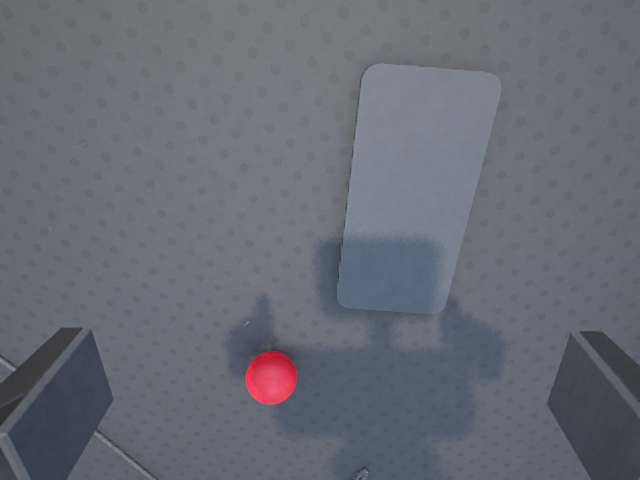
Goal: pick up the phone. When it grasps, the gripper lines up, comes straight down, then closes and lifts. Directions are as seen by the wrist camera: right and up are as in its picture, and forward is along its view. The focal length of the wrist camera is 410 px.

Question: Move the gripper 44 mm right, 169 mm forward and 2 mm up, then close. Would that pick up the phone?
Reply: Yes

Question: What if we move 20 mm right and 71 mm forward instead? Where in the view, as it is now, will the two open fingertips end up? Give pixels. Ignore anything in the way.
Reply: (249, 309) and (502, 311)

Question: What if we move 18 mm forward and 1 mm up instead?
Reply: (139, 341) and (517, 344)

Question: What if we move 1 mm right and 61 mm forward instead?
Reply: (192, 314) and (462, 316)

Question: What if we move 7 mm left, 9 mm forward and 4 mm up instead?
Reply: (94, 335) and (504, 338)

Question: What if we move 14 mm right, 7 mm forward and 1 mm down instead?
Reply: (177, 362) and (598, 365)

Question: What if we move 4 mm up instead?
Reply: (104, 346) and (556, 349)
